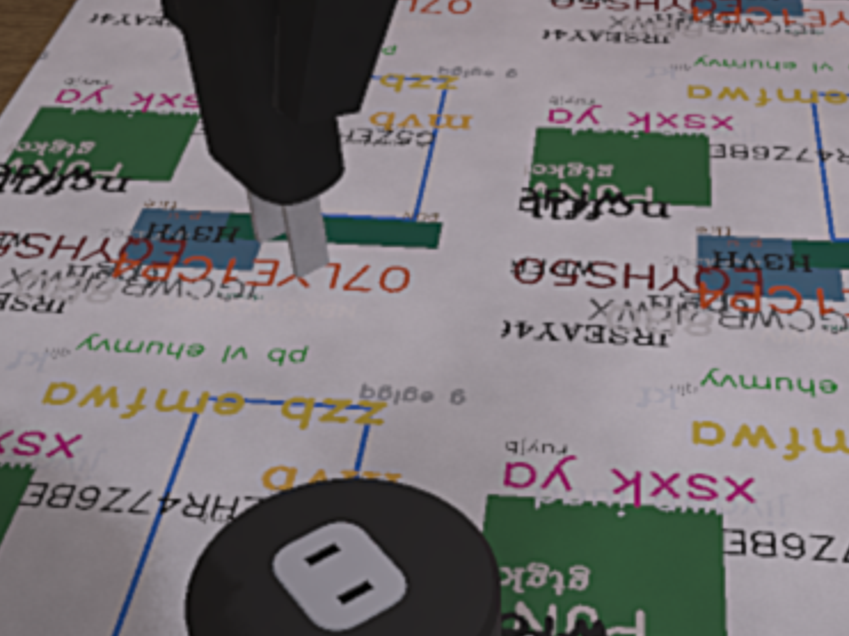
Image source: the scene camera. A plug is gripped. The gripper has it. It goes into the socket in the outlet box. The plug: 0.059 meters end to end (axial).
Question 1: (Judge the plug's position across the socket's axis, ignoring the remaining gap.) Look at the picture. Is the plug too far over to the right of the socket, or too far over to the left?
left
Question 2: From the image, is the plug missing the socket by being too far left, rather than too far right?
Yes
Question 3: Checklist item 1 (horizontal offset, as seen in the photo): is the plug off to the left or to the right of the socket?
Left
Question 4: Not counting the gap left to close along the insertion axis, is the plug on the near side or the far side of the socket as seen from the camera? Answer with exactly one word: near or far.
far
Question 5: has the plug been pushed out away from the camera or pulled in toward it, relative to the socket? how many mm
pushed out away from the camera, 3.9 mm
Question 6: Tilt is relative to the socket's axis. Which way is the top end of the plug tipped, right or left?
It's tipped left.
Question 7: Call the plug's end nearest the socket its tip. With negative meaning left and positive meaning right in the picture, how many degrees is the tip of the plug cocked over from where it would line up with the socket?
3°
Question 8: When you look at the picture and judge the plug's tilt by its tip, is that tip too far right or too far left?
The tip is too far right.
